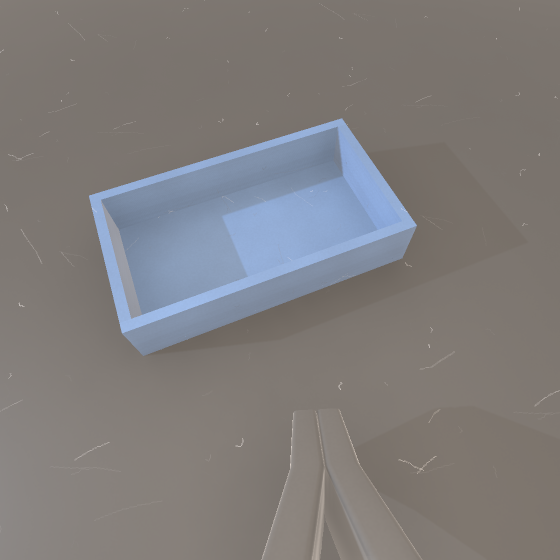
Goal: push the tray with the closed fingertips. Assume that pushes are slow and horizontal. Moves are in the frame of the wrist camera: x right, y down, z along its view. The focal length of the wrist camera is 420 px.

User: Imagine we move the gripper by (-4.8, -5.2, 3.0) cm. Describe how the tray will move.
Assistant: It slides, and turns clockwise by about 25° (seen from above).

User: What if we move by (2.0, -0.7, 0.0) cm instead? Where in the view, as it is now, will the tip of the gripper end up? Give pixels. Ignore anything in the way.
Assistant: (381, 414)

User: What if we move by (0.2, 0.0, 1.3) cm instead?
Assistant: (317, 423)

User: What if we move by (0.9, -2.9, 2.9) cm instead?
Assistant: (334, 334)
